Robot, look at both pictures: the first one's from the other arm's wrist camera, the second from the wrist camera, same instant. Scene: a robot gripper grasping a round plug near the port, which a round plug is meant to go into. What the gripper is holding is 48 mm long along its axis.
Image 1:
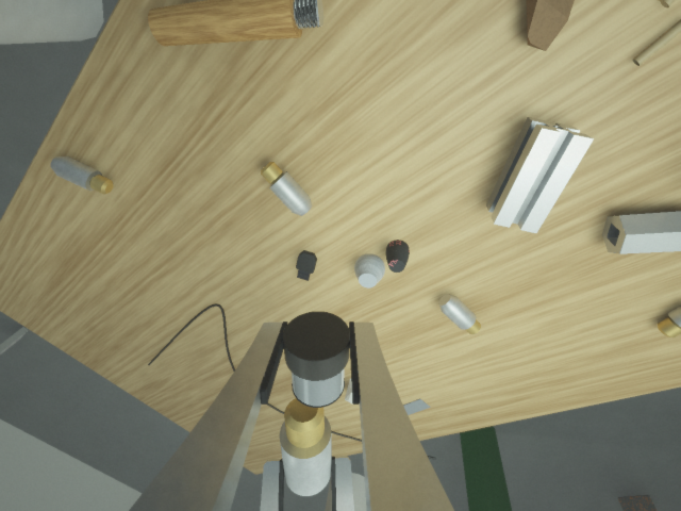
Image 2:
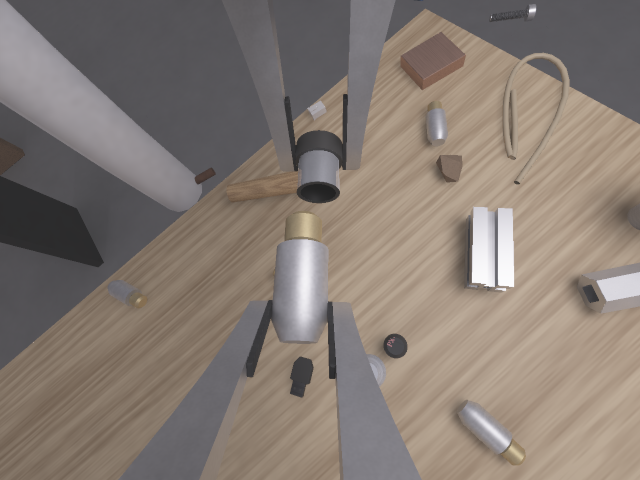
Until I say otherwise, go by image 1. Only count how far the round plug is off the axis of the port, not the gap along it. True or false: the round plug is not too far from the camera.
True
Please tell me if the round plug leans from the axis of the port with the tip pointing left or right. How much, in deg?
0°
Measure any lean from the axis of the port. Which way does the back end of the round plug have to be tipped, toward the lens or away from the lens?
Away from the lens
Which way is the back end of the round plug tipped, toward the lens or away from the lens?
Toward the lens
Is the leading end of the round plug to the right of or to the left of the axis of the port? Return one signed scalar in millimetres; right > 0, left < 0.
-5.5
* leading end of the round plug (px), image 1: (303,409)
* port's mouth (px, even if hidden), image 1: (318,383)
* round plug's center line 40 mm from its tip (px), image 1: (308,468)
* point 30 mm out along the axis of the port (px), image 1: (320,431)
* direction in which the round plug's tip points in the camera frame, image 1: [0.01, -0.86, -0.51]
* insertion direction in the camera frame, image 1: [0.01, -0.84, -0.54]
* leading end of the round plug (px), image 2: (304,216)
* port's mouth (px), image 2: (318,193)
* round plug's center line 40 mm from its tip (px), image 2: (299,318)
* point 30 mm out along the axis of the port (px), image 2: (316,261)
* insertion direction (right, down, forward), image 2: [0.02, -0.94, 0.35]
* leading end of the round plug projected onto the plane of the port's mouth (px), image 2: (305,190)
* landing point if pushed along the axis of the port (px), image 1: (302,388)
